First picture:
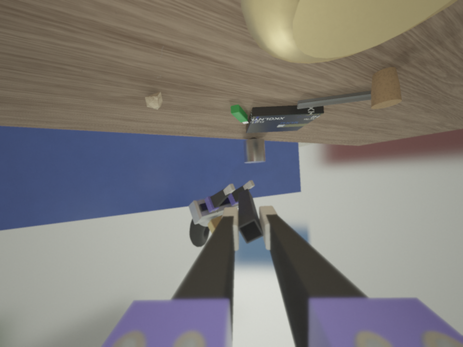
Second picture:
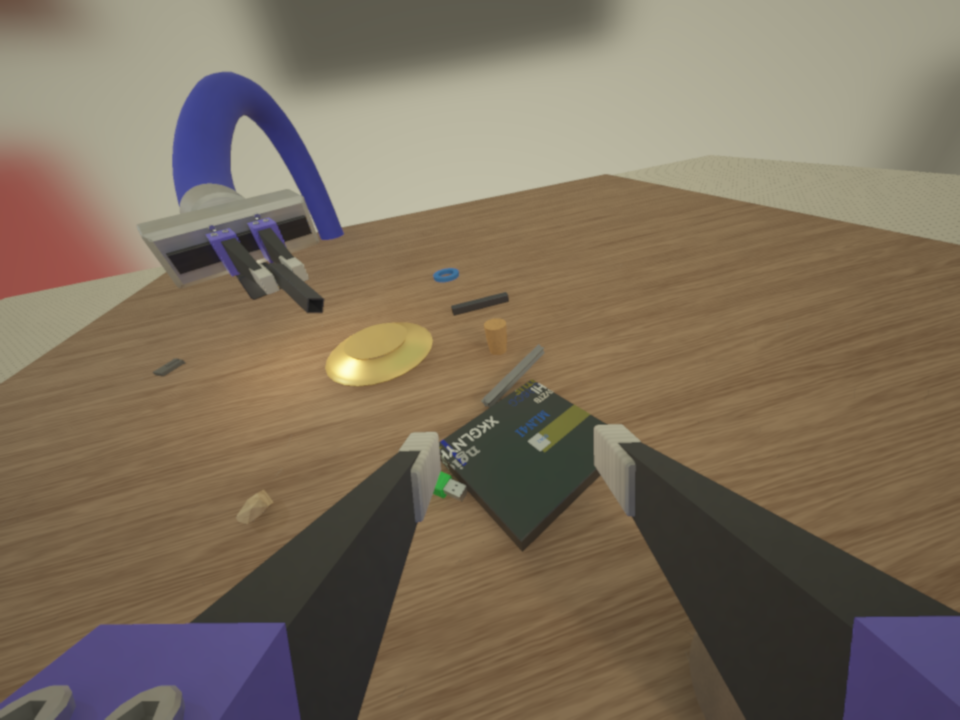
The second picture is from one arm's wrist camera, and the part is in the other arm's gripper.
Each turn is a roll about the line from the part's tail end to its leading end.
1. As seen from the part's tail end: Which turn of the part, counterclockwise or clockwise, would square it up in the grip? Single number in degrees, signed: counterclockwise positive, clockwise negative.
-25.7

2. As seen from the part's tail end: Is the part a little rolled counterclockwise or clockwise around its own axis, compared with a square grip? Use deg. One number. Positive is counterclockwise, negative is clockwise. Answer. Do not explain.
25.7

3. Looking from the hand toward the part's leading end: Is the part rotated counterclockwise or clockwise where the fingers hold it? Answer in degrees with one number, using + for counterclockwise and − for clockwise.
25.7

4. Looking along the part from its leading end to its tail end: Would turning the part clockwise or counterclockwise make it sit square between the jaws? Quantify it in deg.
Counterclockwise, 25.7°
